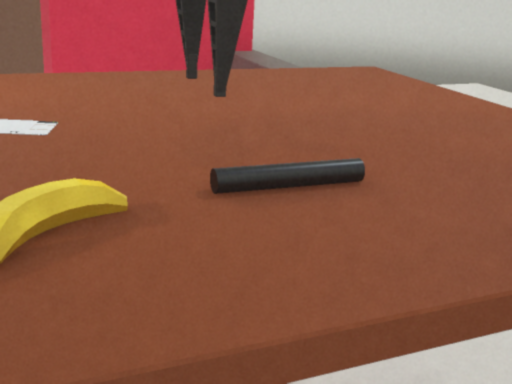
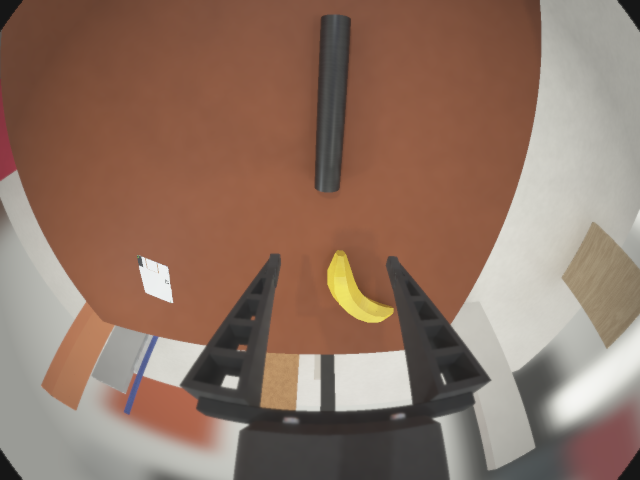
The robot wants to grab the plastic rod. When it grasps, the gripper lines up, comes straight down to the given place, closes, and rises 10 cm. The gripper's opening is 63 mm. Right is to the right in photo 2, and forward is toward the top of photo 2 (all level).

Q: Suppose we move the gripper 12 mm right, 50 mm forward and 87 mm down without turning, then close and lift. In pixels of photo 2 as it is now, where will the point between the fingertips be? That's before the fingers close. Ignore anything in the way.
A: (346, 140)

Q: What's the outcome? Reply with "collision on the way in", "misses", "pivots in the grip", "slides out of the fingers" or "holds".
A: holds

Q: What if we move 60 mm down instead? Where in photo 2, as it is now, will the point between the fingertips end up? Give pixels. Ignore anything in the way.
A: (331, 209)

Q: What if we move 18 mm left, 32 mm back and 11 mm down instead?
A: (307, 283)

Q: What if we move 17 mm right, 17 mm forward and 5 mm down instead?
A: (365, 231)

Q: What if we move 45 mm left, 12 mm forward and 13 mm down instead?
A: (260, 230)

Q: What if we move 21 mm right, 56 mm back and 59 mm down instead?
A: (351, 264)

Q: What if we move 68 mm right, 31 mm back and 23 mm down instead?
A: (417, 270)

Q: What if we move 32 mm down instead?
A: (332, 229)

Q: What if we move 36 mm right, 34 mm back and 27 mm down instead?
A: (377, 270)
